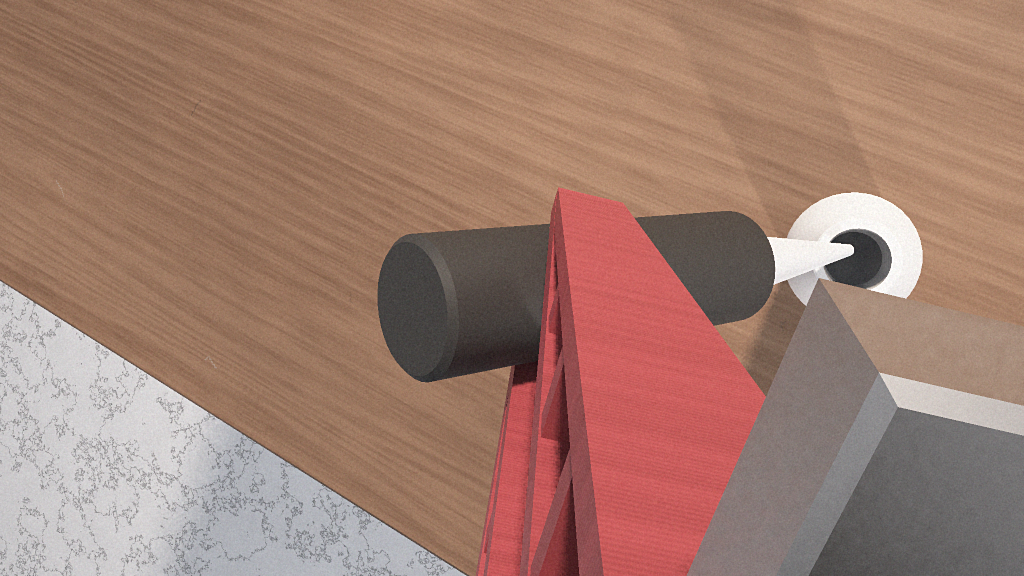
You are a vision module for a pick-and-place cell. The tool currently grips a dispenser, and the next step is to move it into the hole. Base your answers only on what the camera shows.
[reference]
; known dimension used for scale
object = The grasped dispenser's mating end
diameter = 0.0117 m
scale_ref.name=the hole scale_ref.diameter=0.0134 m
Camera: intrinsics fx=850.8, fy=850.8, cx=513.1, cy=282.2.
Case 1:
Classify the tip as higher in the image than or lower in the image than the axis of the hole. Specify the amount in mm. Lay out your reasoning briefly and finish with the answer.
Tip at [848, 250], hole at [856, 260]
Gap along the axis ≈ 0.8 mm
Pushed straight in, it lands at [848, 250]
Its miss has a component of 10.3 px toward the top of the picture
Scale that way ≈ 4.8 px/mm
Offset = 10.3 / 4.8 = 2.1 mm
Answer: 2.1 mm higher
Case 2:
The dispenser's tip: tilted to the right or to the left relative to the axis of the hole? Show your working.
Tip at [848, 250]
50 mm back along its center line: [689, 271]
If it were straight, that would be at [854, 250]
The difference has a component of 167.6 px to the left
At about 6.39 px/mm, that's 167.6 / 6.39 = 26.2 mm
Its rear end leans asin(26.2 / 50) = 32° that way, so its tip points to the right
Answer: Right
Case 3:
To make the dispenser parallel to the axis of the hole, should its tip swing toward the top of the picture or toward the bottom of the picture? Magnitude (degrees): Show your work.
Tip at [848, 250]
50 mm back along its center line: [689, 271]
If it were straight, that would be at [854, 250]
The difference has a component of 22.7 px toward the bottom of the picture
At about 6.14 px/mm, that's 22.7 / 6.14 = 3.7 mm
Its rear end leans asin(3.7 / 50) = 4° that way, so its tip points toward the top of the picture
Answer: 4° down
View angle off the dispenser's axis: 31°
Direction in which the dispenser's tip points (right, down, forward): [0.79, -0.10, 0.61]
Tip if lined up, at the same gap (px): [856, 260]
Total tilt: 32°
